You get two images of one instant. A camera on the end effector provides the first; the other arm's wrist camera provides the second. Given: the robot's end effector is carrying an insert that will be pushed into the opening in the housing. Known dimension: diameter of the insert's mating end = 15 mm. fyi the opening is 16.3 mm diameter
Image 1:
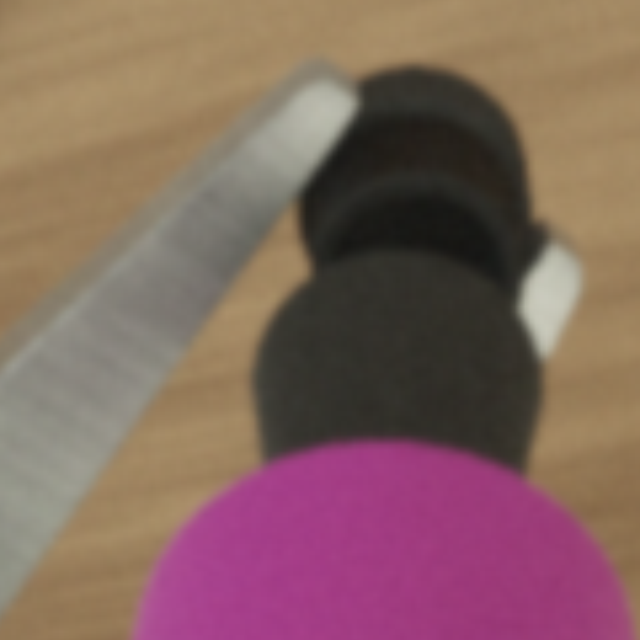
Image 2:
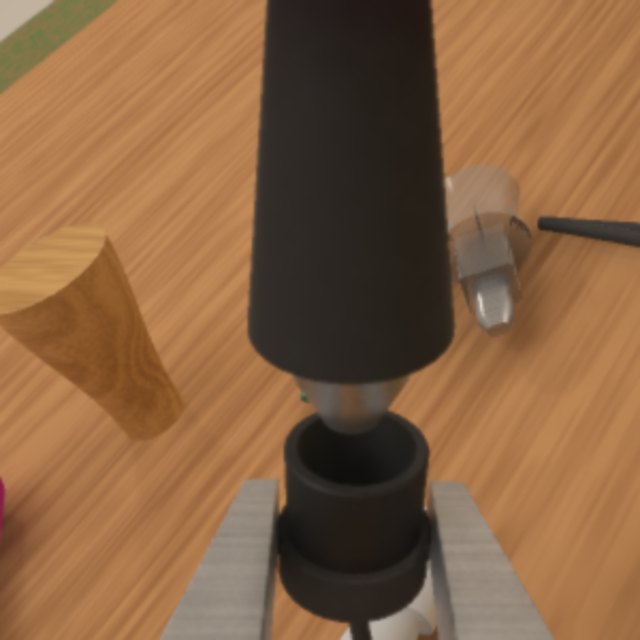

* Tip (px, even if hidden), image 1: (401, 317)
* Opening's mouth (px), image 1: (417, 280)
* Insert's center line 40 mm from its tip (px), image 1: (390, 551)
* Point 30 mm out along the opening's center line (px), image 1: (425, 437)
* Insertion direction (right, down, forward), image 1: [-0.01, -0.62, 0.78]
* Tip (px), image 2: (351, 415)
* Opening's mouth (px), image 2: (356, 446)
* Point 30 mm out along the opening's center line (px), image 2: (363, 238)
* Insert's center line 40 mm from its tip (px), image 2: (349, 91)
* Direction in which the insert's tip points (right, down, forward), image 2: [-0.01, 0.72, 0.69]
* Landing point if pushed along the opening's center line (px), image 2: (350, 453)
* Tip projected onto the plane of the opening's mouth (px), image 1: (400, 287)
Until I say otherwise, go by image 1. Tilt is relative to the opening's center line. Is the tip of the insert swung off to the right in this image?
Yes.
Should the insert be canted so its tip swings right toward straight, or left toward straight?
Left
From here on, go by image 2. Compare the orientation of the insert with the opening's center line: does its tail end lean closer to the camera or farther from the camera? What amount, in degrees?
Closer, 1°
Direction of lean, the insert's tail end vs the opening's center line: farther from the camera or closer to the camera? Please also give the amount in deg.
Closer, 1°
